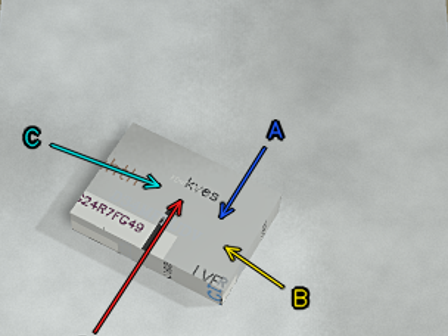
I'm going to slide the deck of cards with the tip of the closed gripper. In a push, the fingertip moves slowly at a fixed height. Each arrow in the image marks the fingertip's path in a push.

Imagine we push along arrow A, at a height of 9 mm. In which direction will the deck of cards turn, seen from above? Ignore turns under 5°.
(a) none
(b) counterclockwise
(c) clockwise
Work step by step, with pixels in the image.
The push goes from (264, 148) to (221, 216).
In the image, it goes mostly down.
The center of mass is at (176, 211).
The push's line passes right of the center of mass.
Pushing down, right of the center of mass, turns it clockwise.
Answer: c
